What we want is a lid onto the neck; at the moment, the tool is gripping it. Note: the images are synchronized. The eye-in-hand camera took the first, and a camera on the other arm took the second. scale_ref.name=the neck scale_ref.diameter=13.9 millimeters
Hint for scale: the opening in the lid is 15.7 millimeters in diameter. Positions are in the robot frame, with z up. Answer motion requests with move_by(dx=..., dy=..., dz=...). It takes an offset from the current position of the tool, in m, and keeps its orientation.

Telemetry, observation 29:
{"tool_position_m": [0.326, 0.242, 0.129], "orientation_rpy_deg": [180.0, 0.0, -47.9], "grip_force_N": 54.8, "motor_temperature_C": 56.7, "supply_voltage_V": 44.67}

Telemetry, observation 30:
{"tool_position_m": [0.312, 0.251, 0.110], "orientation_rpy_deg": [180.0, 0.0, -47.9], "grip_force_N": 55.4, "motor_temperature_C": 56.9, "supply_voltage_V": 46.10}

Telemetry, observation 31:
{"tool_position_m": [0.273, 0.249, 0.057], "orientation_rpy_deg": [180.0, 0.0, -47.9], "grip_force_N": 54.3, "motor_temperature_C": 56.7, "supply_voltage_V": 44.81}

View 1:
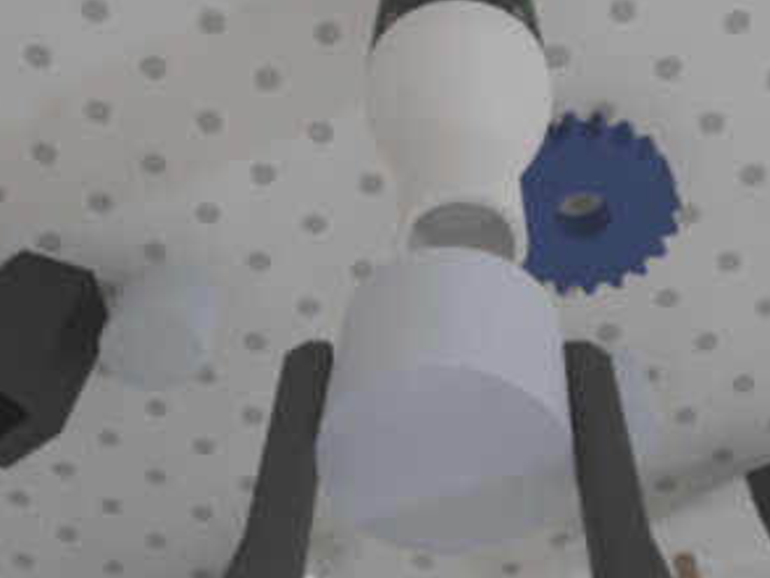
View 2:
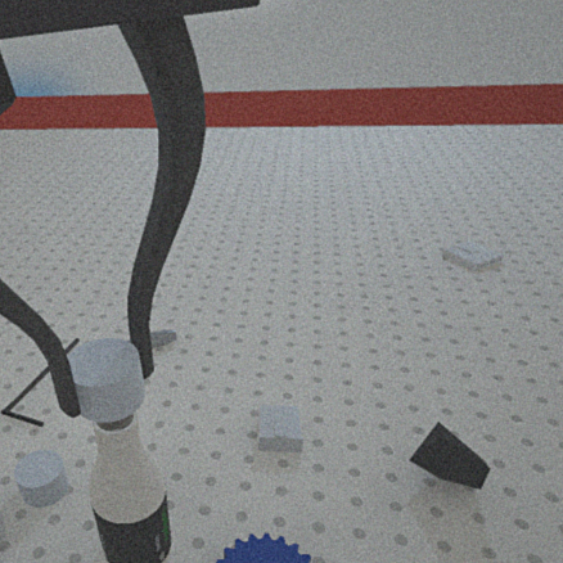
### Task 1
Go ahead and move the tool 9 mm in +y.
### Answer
move_by(dx=0.000, dy=0.009, dz=0.000)
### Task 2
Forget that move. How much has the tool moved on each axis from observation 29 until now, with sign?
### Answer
[-0.053, 0.007, -0.072]
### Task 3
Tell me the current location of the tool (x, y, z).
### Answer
[0.273, 0.249, 0.057]
